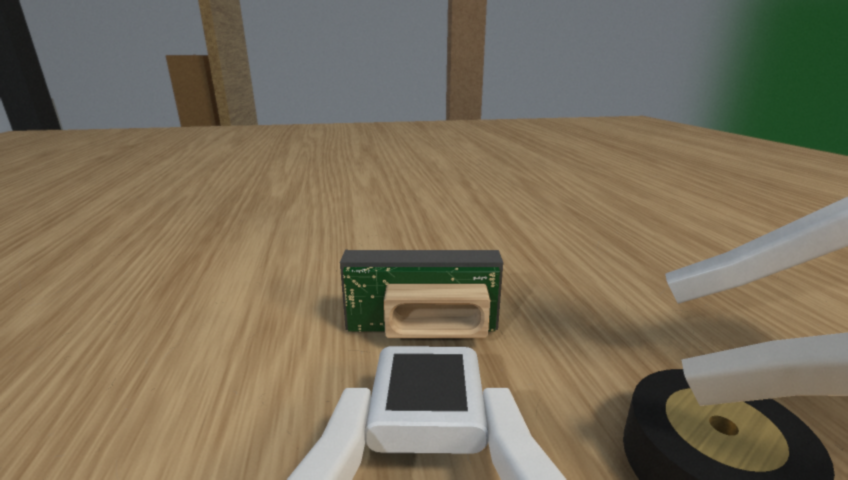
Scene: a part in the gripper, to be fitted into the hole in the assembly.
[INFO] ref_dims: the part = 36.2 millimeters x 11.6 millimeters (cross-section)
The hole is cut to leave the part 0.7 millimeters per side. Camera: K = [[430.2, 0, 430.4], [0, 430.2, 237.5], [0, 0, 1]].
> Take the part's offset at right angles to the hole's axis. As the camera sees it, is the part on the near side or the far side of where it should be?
the far side
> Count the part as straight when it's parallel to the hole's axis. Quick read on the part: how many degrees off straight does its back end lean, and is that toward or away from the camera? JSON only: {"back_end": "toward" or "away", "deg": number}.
{"back_end": "toward", "deg": 2}
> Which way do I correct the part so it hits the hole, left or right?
right
